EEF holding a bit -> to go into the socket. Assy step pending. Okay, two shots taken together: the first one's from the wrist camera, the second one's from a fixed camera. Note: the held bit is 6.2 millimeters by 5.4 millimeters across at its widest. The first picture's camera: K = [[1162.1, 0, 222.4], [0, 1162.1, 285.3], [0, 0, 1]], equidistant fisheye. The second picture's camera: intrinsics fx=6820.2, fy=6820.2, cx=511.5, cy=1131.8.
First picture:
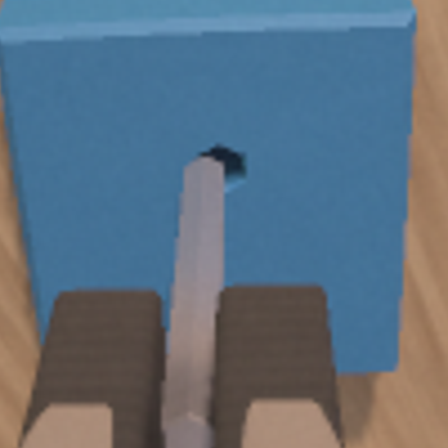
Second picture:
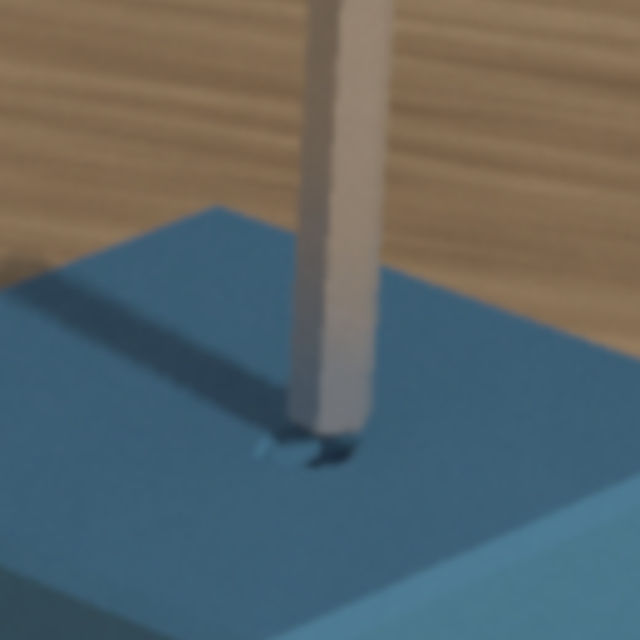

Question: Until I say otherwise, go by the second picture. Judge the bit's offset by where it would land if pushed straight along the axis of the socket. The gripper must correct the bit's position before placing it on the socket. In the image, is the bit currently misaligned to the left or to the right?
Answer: To the right

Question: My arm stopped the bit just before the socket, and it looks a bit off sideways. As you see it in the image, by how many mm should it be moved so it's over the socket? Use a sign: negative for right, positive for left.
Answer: +1.6 mm

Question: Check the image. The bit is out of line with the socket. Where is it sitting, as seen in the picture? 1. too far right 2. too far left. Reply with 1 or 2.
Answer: 1

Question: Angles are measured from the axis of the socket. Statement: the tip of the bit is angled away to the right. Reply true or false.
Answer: false

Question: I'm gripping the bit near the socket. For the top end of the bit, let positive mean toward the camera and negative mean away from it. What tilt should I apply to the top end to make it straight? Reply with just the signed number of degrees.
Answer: -3

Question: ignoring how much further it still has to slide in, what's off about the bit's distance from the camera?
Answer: it's too far

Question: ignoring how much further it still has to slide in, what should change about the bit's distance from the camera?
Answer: make it closer

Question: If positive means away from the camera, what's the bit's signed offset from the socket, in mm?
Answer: +1.5 mm
